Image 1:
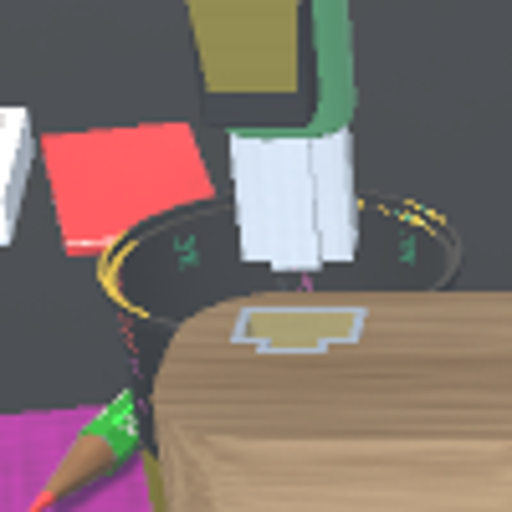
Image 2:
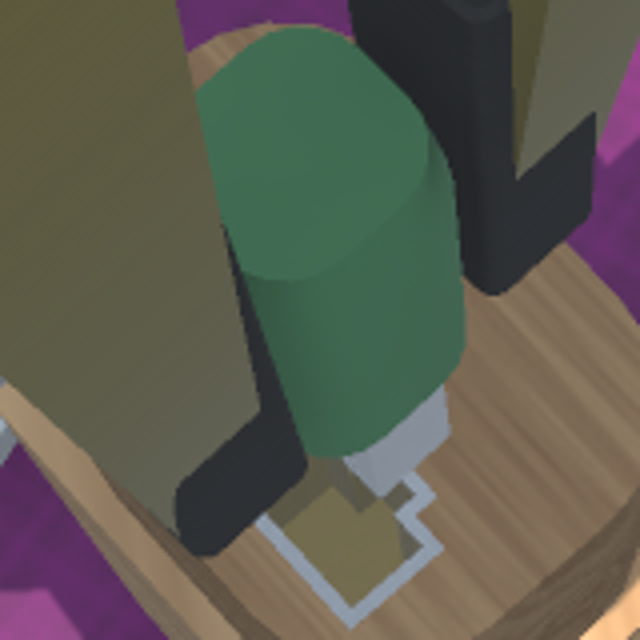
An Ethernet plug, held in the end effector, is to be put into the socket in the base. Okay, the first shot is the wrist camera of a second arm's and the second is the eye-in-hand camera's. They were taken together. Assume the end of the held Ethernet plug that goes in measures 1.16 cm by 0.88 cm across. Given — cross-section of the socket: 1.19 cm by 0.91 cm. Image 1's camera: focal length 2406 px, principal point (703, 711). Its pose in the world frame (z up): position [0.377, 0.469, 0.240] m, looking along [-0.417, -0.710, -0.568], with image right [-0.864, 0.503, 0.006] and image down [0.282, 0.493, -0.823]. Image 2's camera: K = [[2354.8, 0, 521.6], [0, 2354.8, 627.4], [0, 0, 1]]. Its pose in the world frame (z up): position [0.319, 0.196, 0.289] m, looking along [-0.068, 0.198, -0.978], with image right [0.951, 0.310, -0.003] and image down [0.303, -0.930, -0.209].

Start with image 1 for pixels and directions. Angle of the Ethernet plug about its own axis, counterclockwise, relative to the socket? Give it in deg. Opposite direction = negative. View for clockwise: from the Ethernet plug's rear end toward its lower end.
+2
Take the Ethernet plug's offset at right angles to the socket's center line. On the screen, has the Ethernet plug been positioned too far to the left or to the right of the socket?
It has been positioned too far to the right.
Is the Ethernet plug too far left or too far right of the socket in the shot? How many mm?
Right, 1 mm
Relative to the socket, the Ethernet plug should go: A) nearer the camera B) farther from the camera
B
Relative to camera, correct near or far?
Far
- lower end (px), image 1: (301, 249)
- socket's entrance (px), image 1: (299, 325)
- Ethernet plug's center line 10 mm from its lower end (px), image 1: (292, 161)
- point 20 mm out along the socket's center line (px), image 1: (282, 155)
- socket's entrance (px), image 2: (334, 519)
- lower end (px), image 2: (358, 409)
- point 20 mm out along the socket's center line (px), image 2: (309, 440)
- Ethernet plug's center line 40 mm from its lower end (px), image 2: (300, 183)
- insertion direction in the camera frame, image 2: [0.00, 0.21, 0.98]
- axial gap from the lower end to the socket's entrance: 11 mm
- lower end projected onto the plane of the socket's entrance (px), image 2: (369, 455)
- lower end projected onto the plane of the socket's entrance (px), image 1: (310, 345)
